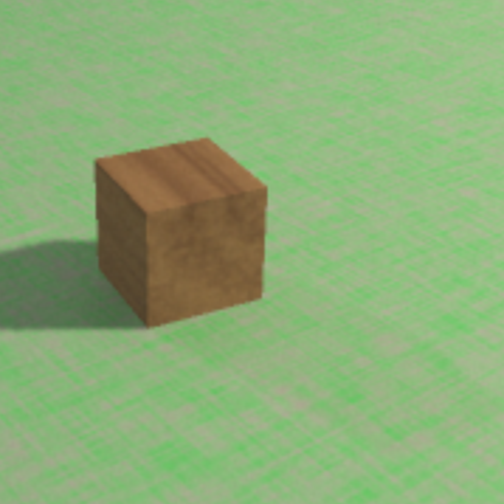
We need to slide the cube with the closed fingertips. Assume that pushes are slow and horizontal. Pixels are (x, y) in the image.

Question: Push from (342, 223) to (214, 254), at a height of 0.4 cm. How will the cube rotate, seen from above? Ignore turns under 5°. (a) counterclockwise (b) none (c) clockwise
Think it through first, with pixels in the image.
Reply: In the image, it goes mostly left.
The center of mass is at (179, 229). Projected to the push's height, it's at (178, 261).
The push's line passes through the center of mass.
Pushing left, through the center of mass, slides it with almost no turn.
Answer: b
